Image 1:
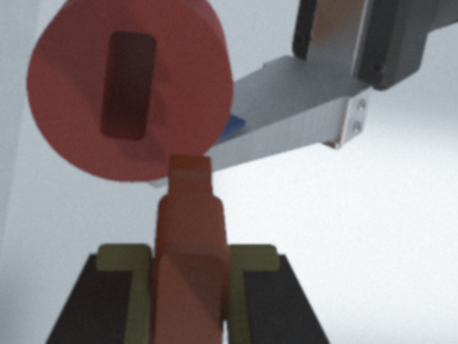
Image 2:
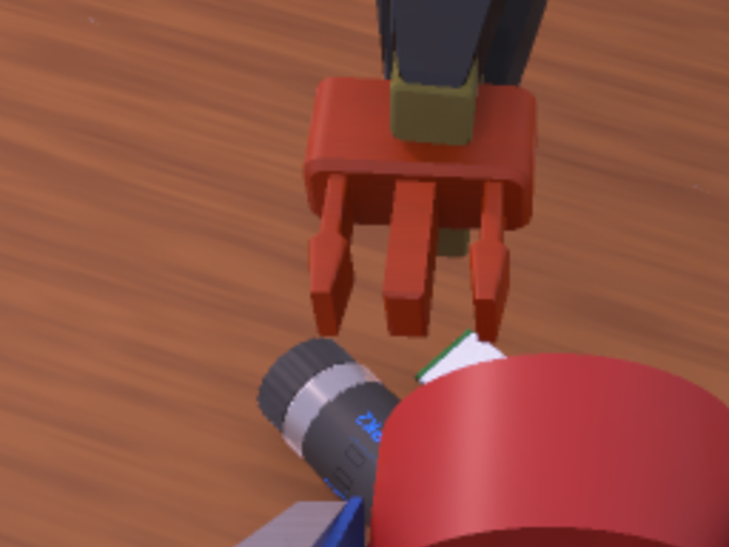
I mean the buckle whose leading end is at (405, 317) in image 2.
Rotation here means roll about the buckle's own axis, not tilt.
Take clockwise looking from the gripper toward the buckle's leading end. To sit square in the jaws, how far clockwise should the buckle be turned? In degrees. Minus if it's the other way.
-3.5

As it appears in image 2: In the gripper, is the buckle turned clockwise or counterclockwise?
counterclockwise

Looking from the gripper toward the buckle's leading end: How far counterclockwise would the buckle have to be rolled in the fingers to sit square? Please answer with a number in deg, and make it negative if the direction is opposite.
3.5

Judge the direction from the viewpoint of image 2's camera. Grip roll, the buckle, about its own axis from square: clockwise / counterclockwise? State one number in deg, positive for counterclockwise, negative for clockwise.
3.5
